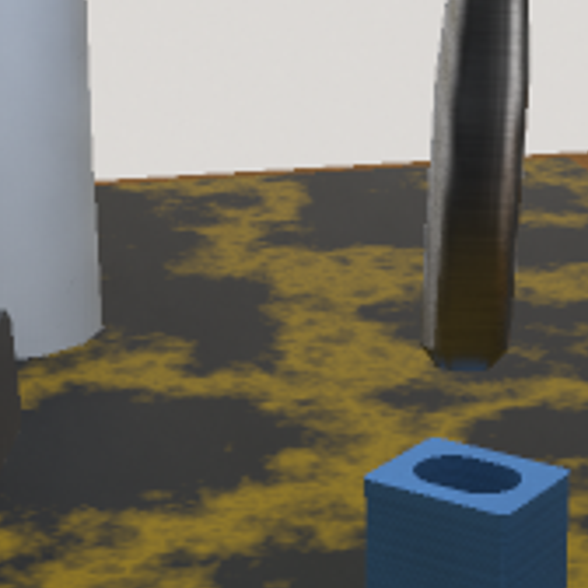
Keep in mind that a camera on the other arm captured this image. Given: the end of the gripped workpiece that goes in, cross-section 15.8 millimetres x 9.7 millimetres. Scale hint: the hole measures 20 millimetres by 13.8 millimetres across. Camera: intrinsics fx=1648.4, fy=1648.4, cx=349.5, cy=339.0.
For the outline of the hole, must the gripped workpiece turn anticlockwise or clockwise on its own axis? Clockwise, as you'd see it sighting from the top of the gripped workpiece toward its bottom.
clockwise
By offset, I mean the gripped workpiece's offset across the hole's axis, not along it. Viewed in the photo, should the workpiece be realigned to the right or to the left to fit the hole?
Right
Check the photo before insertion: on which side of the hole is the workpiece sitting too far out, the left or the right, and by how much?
The left, 0.9 mm
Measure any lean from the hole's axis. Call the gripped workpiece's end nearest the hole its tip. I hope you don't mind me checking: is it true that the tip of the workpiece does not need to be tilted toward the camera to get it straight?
Yes
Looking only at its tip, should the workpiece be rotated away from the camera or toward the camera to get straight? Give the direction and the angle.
Away from the camera, 6°
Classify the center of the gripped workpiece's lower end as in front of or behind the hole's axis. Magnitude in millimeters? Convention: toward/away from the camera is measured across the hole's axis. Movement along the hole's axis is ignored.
2.0 mm behind
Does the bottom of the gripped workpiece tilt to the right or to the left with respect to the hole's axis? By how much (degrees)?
3° left
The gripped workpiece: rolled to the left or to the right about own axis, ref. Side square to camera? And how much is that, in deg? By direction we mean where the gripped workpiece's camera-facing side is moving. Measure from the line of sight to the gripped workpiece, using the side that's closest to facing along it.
11° right
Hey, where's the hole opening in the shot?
(467, 474)
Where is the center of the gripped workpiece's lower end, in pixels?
(462, 366)
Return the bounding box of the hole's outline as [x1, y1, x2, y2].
[413, 455, 522, 493]
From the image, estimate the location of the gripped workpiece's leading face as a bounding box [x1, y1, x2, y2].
[435, 362, 489, 371]
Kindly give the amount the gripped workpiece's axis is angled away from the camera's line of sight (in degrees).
76
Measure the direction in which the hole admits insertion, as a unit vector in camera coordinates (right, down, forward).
[0.01, 0.95, 0.32]
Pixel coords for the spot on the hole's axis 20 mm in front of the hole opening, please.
(468, 366)
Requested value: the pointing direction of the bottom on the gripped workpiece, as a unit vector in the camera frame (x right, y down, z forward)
[-0.05, 0.97, 0.23]
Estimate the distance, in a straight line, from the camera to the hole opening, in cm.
29.1 cm
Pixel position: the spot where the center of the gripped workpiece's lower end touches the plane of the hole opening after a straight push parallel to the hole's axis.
(462, 469)
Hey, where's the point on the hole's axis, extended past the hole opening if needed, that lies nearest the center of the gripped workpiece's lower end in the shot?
(468, 370)
